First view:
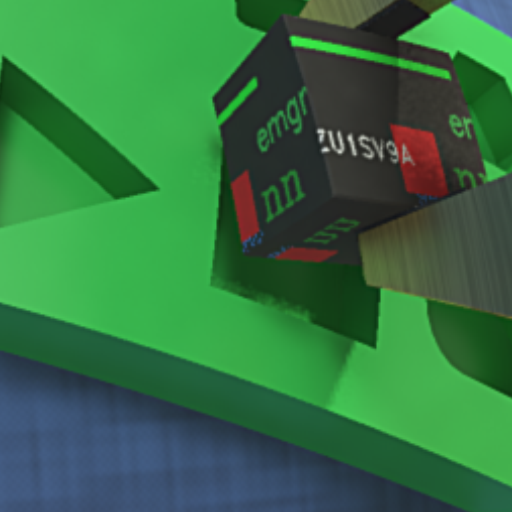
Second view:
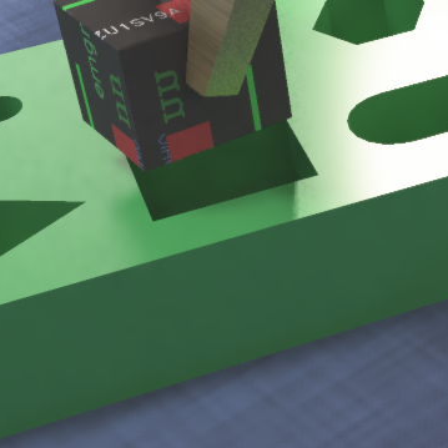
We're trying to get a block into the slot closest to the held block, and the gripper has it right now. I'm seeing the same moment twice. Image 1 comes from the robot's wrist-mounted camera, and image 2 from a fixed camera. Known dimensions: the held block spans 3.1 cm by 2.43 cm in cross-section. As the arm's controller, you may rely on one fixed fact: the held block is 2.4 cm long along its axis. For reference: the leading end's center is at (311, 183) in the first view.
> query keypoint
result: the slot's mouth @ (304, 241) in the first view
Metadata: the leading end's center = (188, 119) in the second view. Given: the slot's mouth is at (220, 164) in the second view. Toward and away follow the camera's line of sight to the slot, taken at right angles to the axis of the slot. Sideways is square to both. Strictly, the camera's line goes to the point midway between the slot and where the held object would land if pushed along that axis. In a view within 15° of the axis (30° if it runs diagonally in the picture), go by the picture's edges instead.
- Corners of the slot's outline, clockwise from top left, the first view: (222, 138), (383, 203), (376, 349), (209, 285)
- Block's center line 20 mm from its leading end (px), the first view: (384, 129)
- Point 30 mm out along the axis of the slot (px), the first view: (405, 167)
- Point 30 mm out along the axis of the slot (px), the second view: (181, 20)
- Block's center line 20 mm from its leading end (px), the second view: (168, 20)
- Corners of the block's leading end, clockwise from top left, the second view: (83, 121), (226, 71), (292, 118), (145, 173)
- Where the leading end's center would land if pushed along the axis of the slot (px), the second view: (197, 154)
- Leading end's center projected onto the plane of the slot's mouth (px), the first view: (289, 201)

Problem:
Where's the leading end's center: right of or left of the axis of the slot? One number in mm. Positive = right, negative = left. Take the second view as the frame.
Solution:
-4

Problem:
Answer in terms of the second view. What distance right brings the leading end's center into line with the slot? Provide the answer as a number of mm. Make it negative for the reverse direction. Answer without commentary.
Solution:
4

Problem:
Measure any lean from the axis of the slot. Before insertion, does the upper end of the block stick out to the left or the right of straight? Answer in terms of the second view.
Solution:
right

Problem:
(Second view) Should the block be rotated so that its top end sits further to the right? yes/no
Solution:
no

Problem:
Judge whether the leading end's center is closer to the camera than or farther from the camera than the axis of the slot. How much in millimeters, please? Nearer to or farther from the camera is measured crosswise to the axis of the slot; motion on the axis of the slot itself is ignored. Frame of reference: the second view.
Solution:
Farther, 5 mm

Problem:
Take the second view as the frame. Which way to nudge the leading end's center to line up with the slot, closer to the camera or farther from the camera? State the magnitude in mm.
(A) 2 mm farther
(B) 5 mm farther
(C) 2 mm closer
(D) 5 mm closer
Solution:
D

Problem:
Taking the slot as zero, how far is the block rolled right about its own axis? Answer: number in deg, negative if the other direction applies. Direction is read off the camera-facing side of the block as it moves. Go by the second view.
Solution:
16.5

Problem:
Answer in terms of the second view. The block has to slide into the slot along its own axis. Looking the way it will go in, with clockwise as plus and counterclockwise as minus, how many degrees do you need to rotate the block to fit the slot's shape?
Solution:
+16.5°
